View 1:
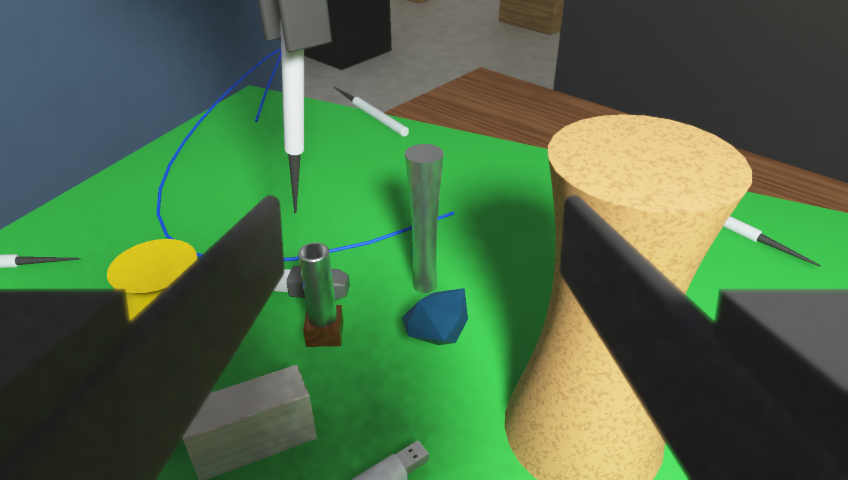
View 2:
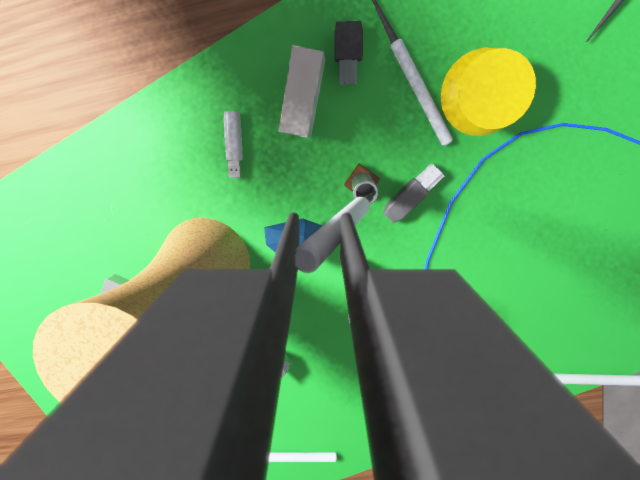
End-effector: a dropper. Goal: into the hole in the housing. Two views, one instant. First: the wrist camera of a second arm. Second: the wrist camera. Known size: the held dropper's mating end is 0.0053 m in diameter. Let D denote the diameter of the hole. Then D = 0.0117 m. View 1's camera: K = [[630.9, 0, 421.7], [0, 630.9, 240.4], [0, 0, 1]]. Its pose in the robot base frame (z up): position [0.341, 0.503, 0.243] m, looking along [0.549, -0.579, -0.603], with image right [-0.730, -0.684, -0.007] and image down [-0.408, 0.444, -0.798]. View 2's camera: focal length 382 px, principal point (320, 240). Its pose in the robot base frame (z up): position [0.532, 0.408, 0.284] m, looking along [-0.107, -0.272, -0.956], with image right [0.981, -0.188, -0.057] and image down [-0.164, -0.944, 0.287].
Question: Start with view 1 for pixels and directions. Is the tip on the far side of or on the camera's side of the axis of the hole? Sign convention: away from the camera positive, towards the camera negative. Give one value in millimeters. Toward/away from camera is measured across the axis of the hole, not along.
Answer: 1.6
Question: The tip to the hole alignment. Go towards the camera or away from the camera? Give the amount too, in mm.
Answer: towards, 1.6 mm
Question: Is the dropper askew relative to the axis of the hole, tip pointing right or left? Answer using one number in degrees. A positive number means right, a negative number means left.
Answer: -5.5
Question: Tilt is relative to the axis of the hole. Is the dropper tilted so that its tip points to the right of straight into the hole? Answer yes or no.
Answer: no
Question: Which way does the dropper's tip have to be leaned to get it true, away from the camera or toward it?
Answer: Toward
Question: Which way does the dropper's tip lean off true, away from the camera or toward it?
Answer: Away
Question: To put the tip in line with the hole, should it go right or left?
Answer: right
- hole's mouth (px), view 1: (313, 251)
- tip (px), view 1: (295, 212)
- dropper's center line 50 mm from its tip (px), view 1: (293, 124)
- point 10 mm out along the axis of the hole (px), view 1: (311, 234)
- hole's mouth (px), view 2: (365, 193)
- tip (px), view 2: (375, 191)
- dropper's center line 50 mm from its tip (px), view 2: (355, 211)
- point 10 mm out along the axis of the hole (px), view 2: (366, 196)
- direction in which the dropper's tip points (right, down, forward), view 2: [0.30, -0.28, 0.91]
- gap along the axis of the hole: 21.9 mm
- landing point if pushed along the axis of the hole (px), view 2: (372, 185)
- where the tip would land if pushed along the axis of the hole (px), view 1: (301, 251)
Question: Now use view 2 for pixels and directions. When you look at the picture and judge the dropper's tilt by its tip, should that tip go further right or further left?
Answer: The tip should go further left.
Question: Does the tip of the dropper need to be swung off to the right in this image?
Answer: No.
